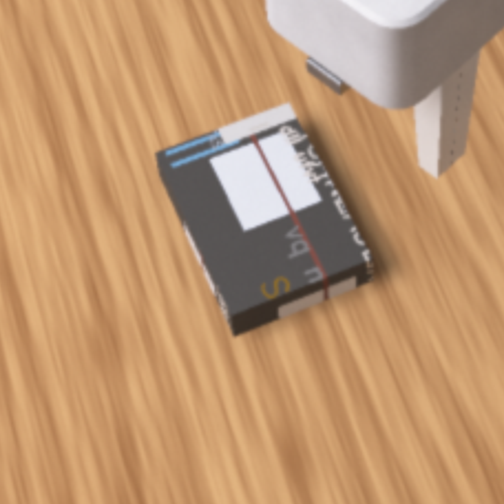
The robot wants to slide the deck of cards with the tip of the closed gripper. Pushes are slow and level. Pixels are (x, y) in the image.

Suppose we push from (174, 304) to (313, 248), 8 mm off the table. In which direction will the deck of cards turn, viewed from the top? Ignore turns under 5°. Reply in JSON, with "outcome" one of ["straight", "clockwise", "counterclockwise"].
{"outcome": "counterclockwise"}
